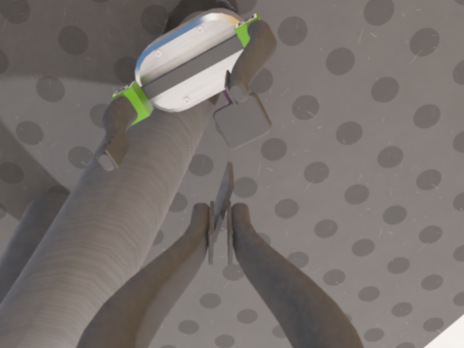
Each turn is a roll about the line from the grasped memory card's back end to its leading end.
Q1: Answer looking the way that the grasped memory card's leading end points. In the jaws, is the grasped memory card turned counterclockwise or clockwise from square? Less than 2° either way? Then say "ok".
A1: clockwise

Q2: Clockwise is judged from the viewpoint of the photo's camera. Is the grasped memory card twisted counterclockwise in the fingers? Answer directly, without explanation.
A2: no
